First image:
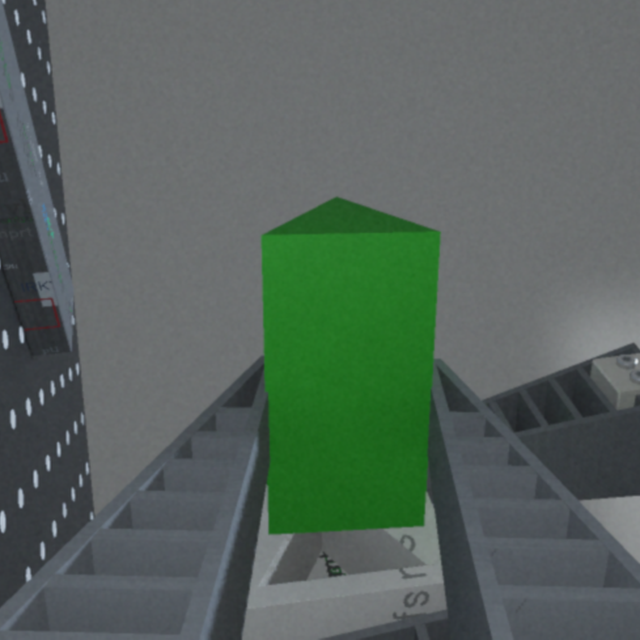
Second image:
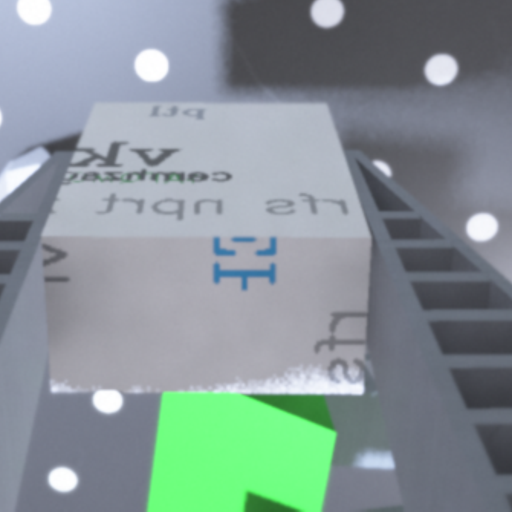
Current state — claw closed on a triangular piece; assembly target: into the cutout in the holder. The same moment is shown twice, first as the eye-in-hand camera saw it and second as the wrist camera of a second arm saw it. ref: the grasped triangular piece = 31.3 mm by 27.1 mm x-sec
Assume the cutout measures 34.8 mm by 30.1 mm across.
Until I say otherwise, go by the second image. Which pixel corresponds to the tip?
[268, 371]

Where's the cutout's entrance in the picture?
[250, 309]

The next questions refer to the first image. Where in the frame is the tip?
[342, 503]

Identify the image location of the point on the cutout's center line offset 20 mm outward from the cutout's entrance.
[341, 466]

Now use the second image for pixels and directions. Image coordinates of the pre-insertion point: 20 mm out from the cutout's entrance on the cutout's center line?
[248, 407]

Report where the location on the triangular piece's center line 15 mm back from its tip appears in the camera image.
[256, 441]

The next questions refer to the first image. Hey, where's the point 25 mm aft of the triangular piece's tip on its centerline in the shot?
[343, 397]

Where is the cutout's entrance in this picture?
[338, 536]

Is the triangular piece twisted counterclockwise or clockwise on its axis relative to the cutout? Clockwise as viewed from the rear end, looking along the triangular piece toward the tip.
Clockwise

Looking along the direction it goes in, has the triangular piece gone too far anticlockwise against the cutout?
No

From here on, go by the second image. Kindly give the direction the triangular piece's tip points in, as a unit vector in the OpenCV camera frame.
[0.12, -0.94, -0.31]

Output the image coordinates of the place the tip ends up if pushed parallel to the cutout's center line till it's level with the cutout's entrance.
[269, 308]

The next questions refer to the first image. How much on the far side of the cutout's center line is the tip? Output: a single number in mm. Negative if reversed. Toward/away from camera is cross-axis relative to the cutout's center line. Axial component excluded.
-3.3

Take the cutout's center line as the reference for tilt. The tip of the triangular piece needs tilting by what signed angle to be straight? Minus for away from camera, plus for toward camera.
-7°

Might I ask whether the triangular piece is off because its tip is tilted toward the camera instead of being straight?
Yes

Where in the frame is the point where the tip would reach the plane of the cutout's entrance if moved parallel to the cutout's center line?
[340, 548]

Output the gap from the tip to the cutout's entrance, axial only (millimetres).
12.7

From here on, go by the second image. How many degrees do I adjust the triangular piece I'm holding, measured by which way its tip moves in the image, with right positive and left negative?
-7°

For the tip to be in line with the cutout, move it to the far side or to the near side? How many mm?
0.4 mm to the near side
